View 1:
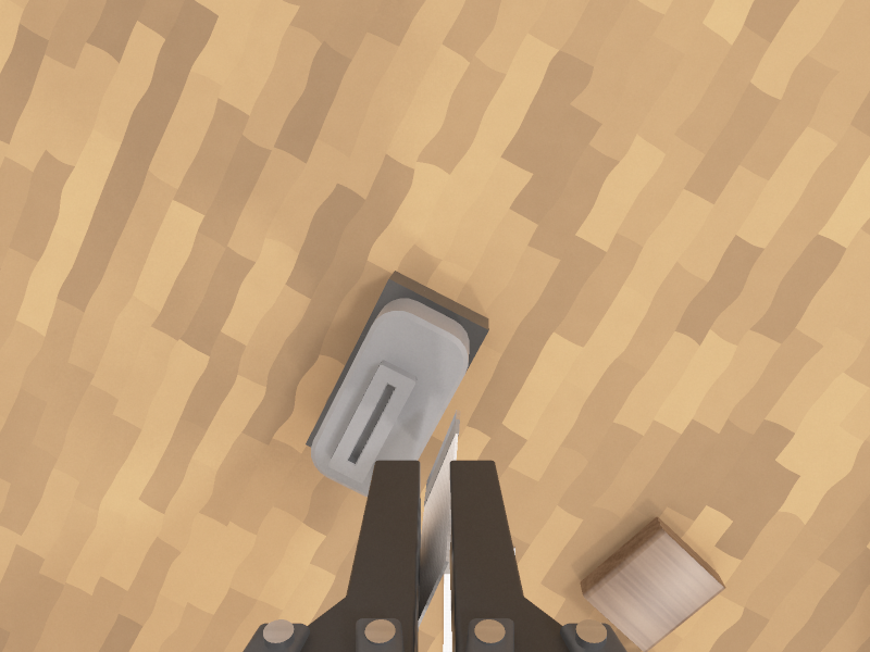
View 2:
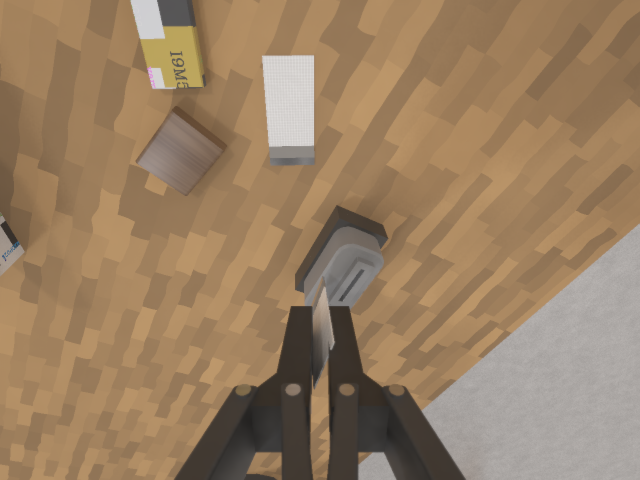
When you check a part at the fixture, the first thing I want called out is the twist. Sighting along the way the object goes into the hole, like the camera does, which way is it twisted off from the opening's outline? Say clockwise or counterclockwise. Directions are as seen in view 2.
counterclockwise
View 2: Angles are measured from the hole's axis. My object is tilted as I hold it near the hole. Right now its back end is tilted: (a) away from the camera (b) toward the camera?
b
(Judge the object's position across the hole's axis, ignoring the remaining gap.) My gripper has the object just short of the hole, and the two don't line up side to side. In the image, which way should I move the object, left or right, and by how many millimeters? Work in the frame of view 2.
Right, 18.4 mm
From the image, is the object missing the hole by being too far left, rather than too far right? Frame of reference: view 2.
Yes
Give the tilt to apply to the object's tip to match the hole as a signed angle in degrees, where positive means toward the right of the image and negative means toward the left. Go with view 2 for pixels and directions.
+1.9°
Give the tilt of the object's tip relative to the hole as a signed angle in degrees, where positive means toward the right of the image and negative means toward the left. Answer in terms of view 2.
-1.9°
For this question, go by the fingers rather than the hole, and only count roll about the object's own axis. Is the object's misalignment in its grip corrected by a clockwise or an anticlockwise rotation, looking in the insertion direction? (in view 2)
Anticlockwise
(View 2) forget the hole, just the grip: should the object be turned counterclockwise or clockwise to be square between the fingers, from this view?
counterclockwise
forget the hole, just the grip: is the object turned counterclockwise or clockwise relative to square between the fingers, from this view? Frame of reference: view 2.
clockwise
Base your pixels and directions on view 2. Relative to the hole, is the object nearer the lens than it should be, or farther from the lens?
Nearer
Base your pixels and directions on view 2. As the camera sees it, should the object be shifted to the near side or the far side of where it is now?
the far side
